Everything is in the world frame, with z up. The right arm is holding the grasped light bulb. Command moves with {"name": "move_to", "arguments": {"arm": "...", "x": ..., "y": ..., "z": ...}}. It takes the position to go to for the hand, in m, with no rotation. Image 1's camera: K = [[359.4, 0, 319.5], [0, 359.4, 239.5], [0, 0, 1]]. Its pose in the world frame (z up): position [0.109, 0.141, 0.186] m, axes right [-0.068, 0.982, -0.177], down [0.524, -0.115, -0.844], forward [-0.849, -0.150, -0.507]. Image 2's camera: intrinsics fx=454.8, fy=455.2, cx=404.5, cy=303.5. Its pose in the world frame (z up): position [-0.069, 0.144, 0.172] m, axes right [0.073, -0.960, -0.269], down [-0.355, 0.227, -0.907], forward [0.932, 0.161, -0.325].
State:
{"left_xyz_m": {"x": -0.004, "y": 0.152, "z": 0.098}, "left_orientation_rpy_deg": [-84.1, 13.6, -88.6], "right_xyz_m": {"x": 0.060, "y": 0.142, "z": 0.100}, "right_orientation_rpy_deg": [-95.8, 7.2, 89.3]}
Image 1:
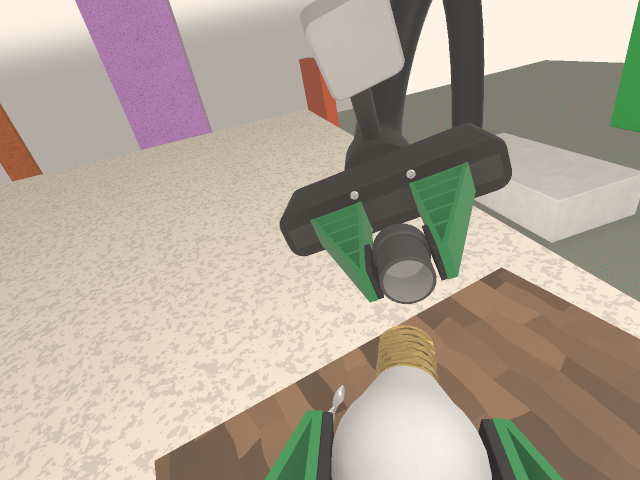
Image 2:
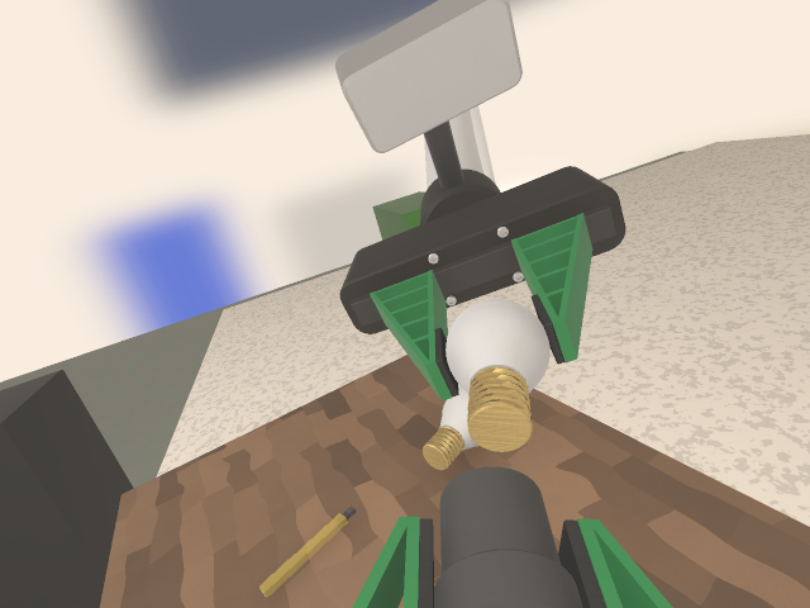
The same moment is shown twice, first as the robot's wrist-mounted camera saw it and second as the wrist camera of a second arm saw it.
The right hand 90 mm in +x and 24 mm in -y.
{"name": "move_to", "arguments": {"arm": "right", "x": 0.150, "y": 0.118, "z": 0.100}}
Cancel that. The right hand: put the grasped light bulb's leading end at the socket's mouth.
{"name": "move_to", "arguments": {"arm": "right", "x": 0.033, "y": 0.146, "z": 0.103}}
